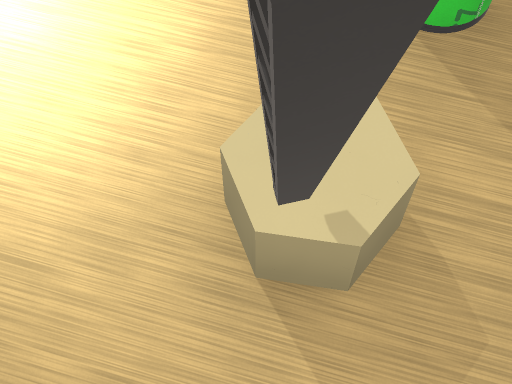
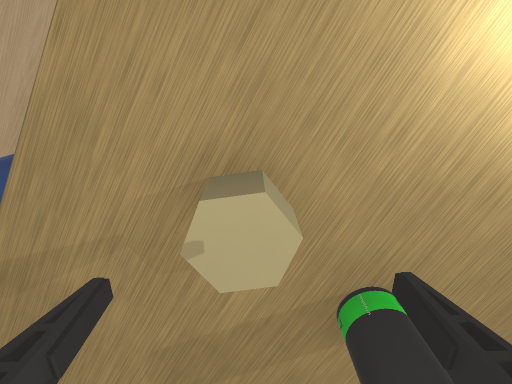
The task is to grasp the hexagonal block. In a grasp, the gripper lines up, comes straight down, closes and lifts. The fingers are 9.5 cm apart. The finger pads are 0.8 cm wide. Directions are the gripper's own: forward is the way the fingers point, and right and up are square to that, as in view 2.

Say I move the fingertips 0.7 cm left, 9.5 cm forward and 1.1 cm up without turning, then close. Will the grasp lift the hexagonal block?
No.

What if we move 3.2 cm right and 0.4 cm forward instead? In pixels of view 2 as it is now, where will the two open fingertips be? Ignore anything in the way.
(208, 277) and (476, 272)
